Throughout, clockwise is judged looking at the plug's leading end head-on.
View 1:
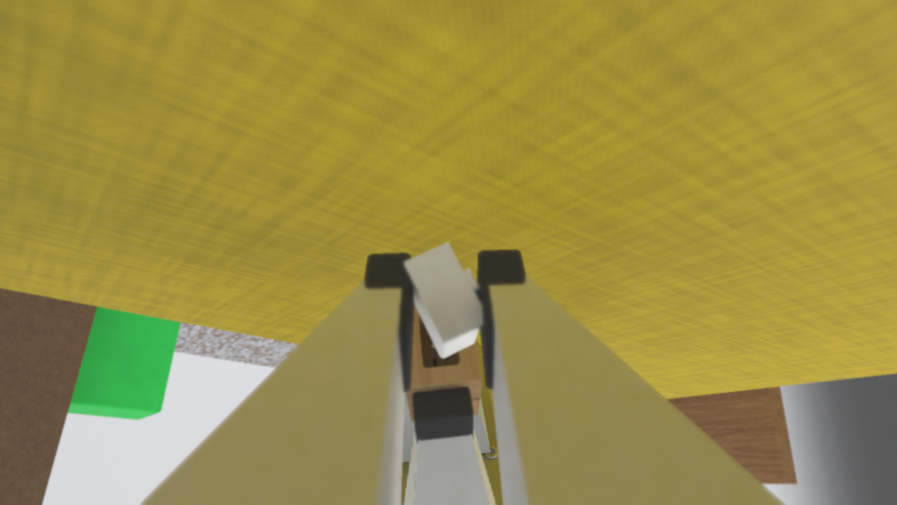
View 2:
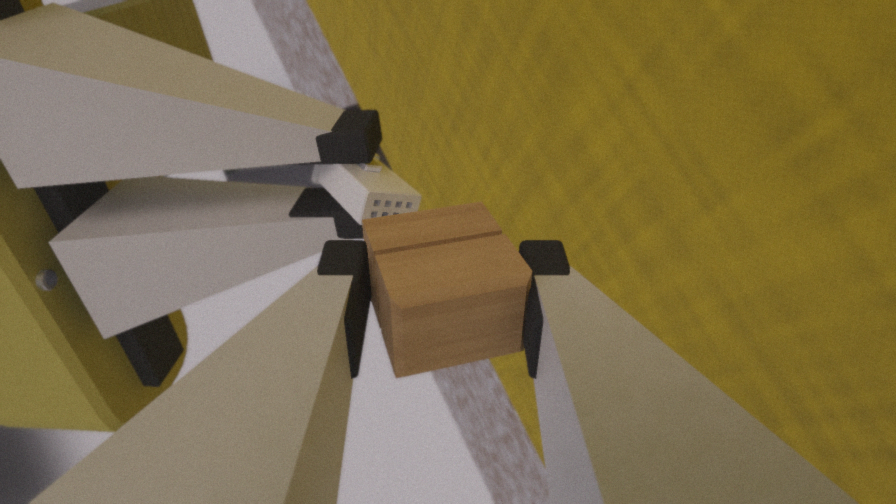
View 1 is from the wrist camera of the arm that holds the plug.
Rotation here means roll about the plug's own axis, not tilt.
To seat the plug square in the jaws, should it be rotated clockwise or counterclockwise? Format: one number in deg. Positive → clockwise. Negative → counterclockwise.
-24

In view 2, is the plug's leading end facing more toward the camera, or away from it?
toward

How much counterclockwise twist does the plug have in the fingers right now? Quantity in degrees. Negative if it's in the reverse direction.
-24
